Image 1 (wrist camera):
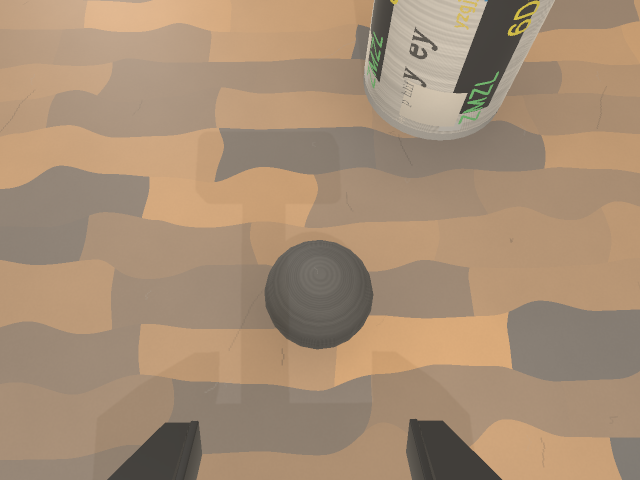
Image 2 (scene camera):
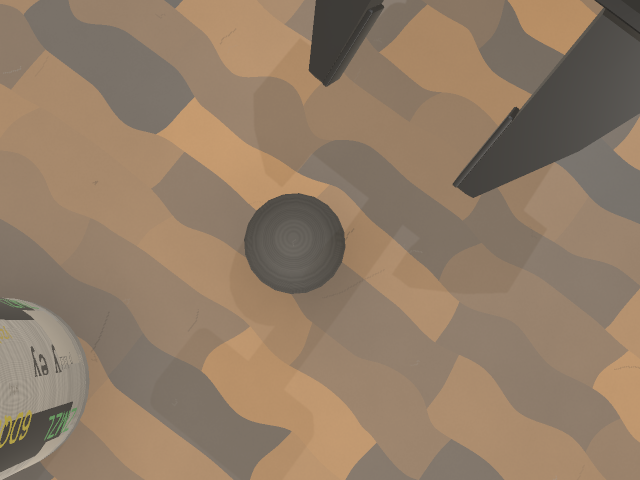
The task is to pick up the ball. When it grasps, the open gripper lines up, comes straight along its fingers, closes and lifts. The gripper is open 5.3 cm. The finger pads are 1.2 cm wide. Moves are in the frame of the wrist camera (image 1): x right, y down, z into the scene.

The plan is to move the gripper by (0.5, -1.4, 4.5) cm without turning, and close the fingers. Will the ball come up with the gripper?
No.

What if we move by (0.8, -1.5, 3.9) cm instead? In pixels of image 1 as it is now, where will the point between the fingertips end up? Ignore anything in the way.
(330, 345)

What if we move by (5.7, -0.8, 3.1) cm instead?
(489, 373)

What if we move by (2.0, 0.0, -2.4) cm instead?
(394, 478)

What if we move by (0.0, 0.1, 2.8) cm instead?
(307, 405)

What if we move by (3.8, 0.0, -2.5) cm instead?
(482, 479)
